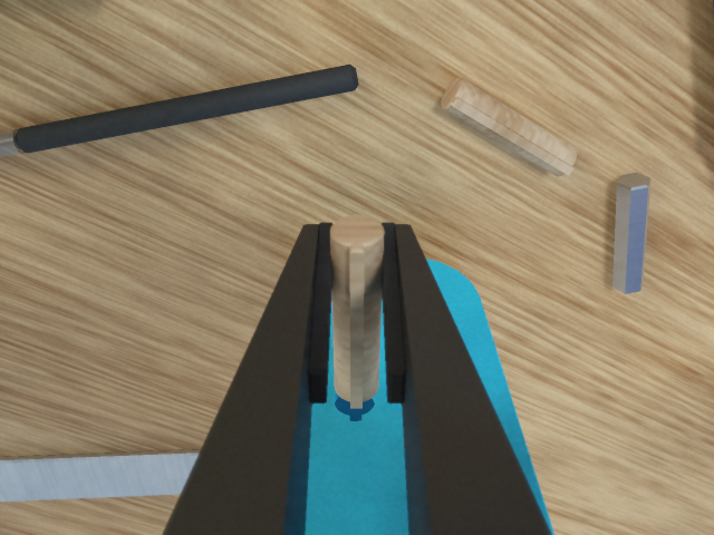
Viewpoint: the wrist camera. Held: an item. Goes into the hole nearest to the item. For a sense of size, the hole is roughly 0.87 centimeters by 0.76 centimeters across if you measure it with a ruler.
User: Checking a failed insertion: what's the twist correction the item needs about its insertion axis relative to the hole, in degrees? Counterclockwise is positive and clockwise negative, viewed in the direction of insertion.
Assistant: 3°

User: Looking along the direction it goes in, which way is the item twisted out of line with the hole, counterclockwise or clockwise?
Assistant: It's twisted 3° clockwise out of line.

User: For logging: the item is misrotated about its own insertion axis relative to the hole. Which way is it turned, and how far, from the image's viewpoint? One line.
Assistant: clockwise 3 degrees

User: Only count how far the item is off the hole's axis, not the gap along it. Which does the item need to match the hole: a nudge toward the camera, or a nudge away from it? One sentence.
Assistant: It needs a nudge away from the camera.

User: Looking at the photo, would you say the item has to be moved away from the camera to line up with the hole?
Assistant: Yes

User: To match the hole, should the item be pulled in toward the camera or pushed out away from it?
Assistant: Pushed out

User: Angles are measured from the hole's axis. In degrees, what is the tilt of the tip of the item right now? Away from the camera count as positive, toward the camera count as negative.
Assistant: +3°
